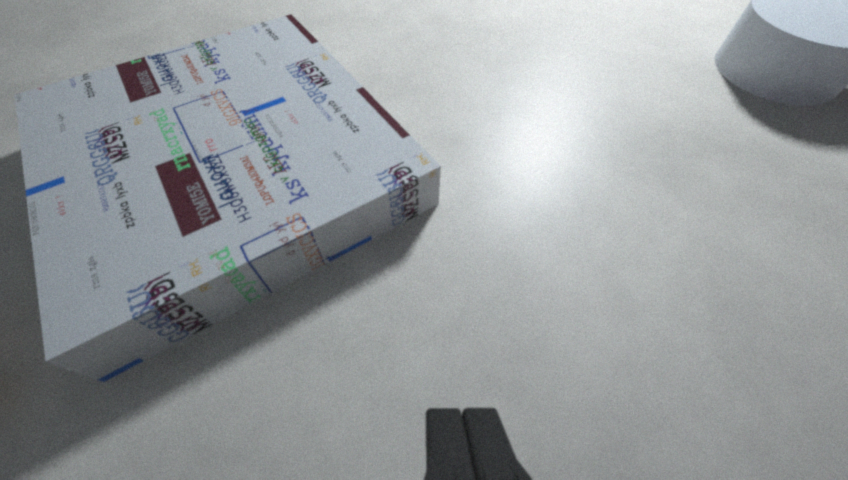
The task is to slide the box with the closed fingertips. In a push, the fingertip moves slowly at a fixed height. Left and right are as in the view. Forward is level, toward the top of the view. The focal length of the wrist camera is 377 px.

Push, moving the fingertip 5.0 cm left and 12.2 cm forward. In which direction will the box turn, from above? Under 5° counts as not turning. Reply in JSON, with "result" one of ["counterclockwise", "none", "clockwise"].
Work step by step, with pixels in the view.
The push goes from [461, 439] to [331, 125].
In the view, it goes mostly up.
The center of mass is at [223, 148].
The push's line passes right of the center of mass.
Pushing up, right of the center of mass, turns it counterclockwise.
Answer: {"result": "counterclockwise"}
